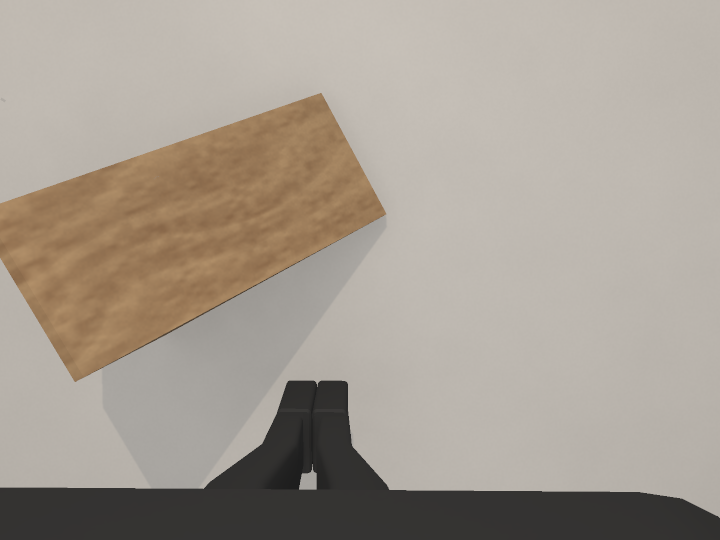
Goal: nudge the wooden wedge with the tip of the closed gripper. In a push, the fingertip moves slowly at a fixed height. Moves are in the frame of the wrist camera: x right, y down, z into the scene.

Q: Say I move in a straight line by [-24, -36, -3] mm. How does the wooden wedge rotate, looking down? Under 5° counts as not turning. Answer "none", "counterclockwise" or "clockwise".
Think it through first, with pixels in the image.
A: The push goes from [317, 409] to [219, 270].
In the image, it goes mostly up.
The center of mass is at [191, 235].
The push's line passes through the center of mass.
Pushing up, through the center of mass, slides it with almost no turn.
Answer: none
